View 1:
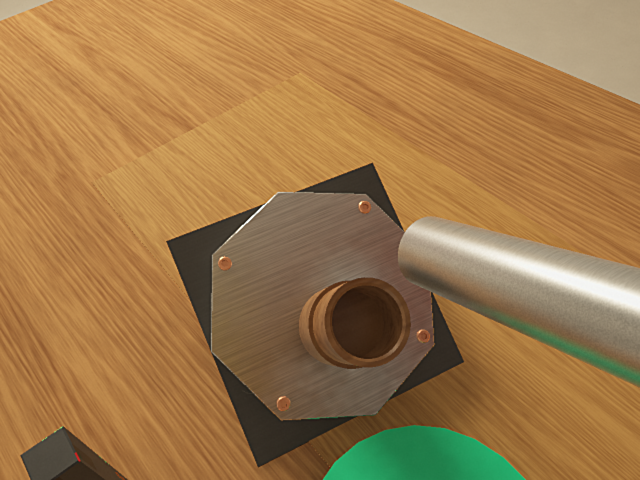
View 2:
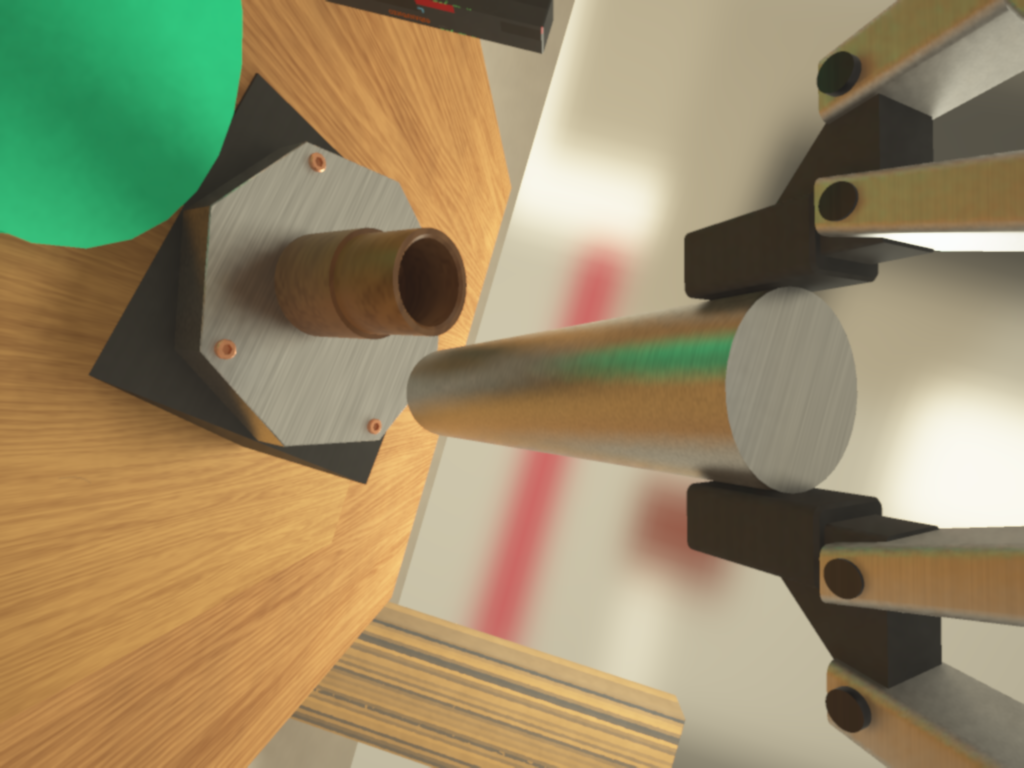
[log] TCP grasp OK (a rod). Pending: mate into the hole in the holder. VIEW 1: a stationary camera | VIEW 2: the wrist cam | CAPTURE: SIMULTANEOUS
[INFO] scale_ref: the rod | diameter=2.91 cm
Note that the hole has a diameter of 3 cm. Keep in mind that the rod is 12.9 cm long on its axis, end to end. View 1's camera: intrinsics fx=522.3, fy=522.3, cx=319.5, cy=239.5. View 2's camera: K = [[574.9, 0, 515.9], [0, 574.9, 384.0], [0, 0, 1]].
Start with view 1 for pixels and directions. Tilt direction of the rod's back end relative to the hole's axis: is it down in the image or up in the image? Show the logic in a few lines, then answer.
Leading end at (427, 251)
50 mm back along its center line: (521, 284)
If it were straight, that would be at (486, 225)
The difference has a component of 67.1 px down in the image
At about 3.13 px/mm, that's 67.1 / 3.13 = 21.4 mm
Its back end leans asin(21.4 / 50) = 25° that way, so its leading end points up in the image
=> Down

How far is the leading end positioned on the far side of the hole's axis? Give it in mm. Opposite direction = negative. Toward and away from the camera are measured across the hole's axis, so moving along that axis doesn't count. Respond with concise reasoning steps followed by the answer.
View 1: leading end at (427, 251), hole at (368, 321)
View 2: leading end at (448, 392), hole at (432, 282)
Let g be the gap along the axis, d the offset away from view 1's camera, and s the offset downward in view 1
s ≈ -20.0 mm
In view 1 it looks 28.3 mm out along the axis: 0.27 g + 0.95 d + 0.16 s = 28.3
In view 2 it looks 3.2 mm out along the axis: 0.74 g - 0.43 d - 0.52 s = 3.2
Solving: g = 8.2 mm, d = 30.8 mm
=> 30.8

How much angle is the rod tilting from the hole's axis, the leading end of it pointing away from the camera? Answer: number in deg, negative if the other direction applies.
-10

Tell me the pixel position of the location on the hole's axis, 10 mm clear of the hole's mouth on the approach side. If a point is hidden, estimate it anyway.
(375, 320)

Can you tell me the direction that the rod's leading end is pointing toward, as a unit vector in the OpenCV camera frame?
[-0.43, -0.20, 0.88]

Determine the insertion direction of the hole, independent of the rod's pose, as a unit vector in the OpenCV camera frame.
[-0.18, 0.19, 0.97]

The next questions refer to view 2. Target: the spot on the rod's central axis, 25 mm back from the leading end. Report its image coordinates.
(480, 392)

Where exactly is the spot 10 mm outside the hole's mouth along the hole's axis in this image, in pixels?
(455, 282)

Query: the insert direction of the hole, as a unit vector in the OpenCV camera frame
[-0.82, -0.08, 0.56]

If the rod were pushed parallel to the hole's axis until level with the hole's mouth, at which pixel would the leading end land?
(429, 390)

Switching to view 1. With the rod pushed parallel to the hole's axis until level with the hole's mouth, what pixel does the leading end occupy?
(420, 254)

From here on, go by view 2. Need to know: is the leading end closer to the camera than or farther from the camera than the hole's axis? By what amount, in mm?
0.2 mm farther

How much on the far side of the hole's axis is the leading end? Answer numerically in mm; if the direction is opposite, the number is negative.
0.2
